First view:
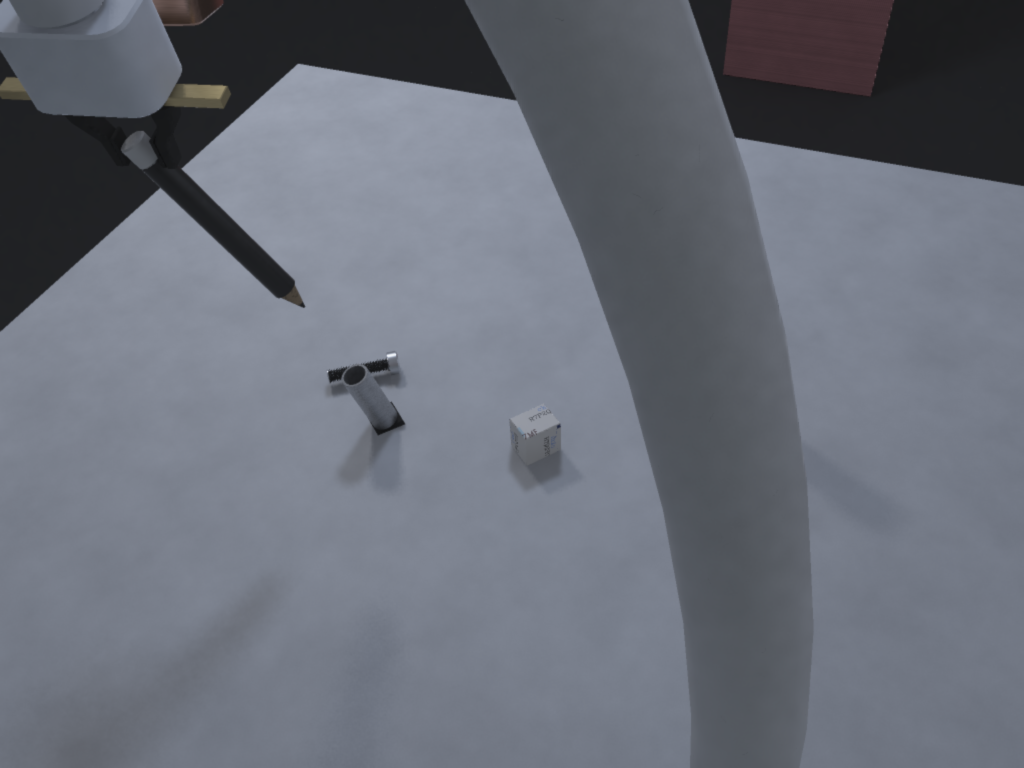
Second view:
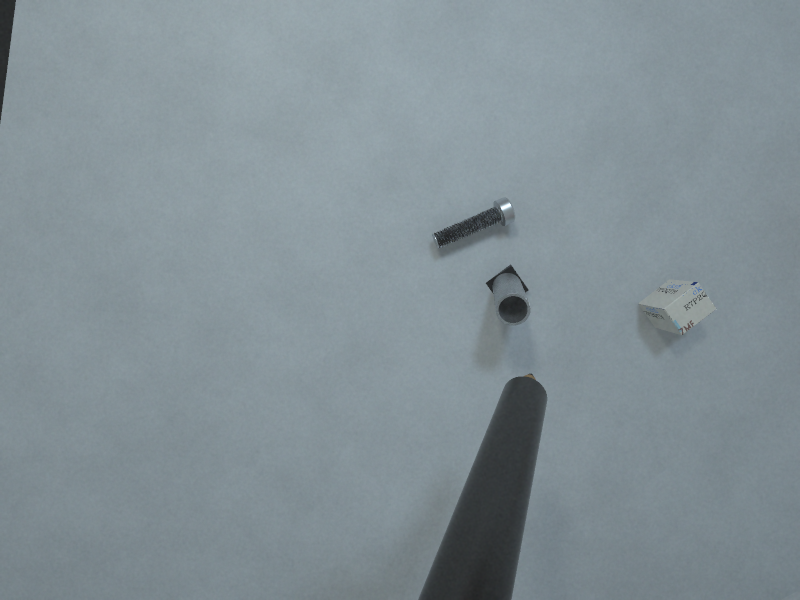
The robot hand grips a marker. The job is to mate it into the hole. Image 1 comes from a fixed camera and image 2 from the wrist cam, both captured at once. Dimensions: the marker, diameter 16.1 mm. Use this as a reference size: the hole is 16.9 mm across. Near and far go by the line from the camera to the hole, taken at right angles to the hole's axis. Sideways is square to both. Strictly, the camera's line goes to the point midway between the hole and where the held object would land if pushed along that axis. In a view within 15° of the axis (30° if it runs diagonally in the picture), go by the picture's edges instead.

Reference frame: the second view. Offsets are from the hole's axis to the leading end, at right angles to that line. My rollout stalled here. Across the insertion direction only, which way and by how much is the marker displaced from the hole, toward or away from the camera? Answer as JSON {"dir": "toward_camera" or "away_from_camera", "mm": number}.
{"dir": "away_from_camera", "mm": 4}

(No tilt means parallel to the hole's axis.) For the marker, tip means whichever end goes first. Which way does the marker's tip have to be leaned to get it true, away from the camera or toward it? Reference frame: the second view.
Toward

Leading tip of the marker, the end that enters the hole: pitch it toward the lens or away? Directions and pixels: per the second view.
Toward the lens

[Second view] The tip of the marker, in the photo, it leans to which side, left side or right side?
right

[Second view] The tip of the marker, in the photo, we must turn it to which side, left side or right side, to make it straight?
left

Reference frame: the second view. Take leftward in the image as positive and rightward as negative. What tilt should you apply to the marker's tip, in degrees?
12°
